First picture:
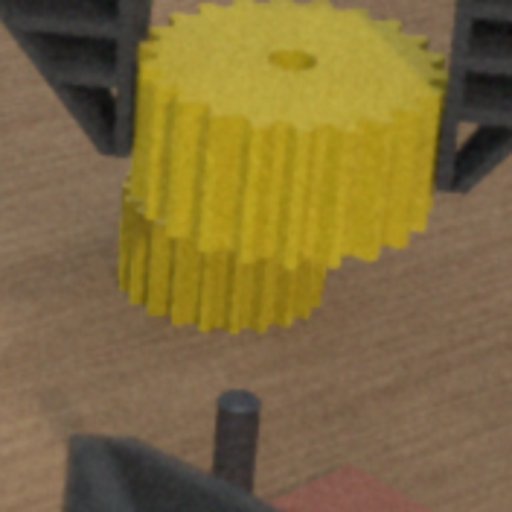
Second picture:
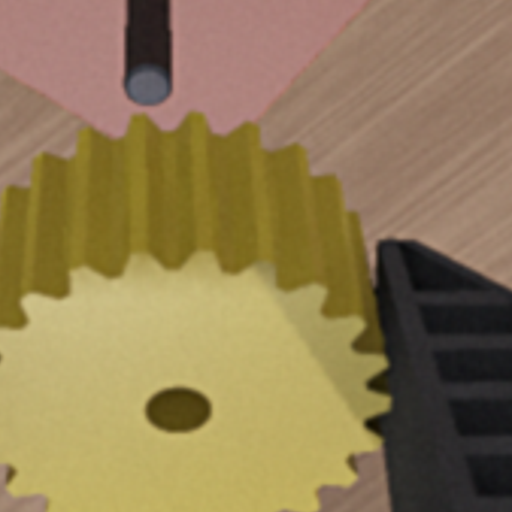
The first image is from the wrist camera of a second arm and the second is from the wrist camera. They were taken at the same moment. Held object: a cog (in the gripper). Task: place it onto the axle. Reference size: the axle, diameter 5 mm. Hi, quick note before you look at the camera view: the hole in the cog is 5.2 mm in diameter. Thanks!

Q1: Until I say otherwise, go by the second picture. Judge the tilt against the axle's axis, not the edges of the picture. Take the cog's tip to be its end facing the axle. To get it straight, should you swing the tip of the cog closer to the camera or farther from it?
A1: farther

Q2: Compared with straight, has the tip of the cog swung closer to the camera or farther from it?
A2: closer

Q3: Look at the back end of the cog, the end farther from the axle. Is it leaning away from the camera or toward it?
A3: Away

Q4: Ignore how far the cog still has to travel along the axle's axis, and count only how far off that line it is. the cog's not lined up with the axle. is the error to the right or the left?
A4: to the right

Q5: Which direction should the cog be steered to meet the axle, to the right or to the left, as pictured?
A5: It should be steered to the left.

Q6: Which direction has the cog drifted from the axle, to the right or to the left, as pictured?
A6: It has drifted to the right.
